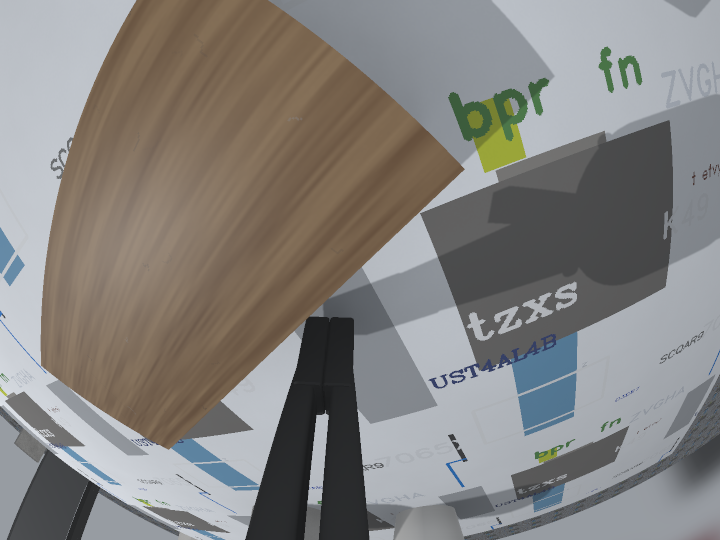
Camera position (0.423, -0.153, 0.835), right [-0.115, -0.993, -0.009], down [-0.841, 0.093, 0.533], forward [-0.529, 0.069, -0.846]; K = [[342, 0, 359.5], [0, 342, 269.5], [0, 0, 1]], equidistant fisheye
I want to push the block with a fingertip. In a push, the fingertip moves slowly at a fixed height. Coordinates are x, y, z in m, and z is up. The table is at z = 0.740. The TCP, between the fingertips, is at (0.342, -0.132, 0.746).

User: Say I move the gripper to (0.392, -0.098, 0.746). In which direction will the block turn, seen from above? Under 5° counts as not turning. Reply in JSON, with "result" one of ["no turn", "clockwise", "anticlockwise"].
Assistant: {"result": "anticlockwise"}

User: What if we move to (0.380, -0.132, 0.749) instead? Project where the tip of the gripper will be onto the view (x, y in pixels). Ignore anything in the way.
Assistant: (308, 242)
